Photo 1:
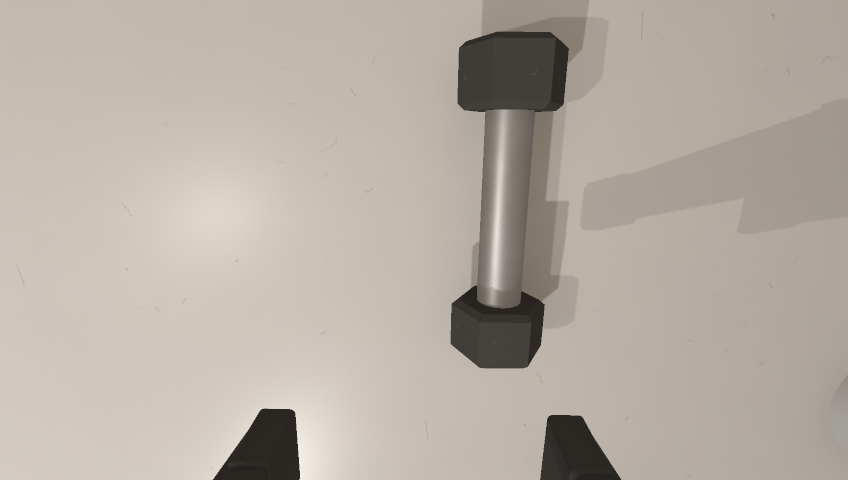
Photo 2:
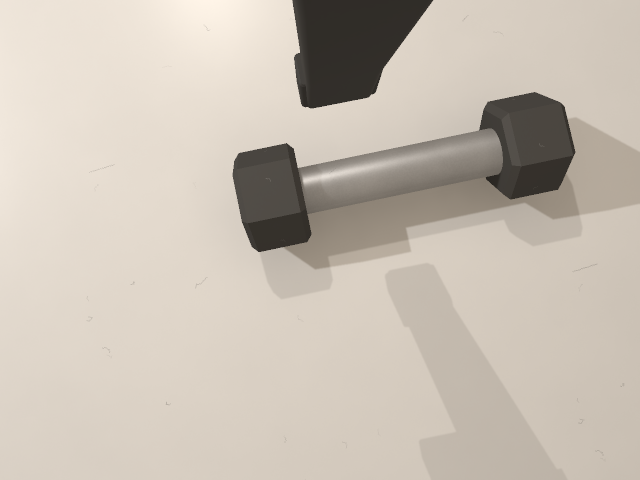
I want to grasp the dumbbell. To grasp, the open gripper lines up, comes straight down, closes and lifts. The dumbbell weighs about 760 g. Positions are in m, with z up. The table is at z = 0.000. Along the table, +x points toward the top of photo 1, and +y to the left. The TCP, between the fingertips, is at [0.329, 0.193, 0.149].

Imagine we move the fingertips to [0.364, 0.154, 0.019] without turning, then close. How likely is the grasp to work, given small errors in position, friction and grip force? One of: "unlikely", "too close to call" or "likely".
likely

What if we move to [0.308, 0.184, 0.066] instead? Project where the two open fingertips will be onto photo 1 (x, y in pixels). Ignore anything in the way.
[377, 347] and [508, 350]

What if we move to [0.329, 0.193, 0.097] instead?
[341, 339] and [503, 342]
